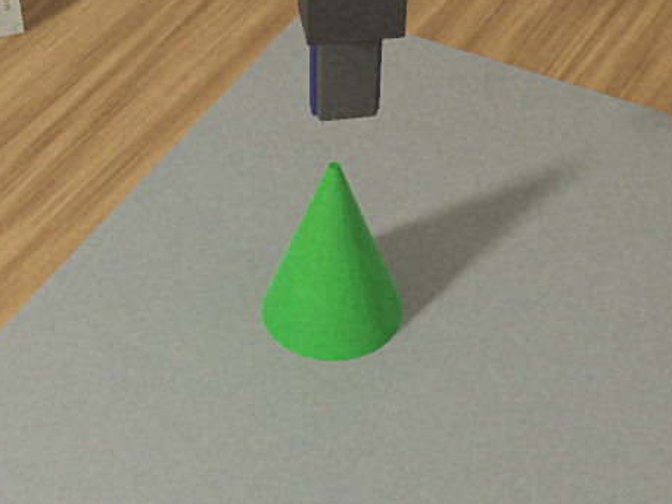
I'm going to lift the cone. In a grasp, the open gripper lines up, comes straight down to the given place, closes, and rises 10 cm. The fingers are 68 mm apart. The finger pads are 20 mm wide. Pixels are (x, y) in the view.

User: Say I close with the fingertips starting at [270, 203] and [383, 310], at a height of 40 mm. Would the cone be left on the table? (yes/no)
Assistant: no
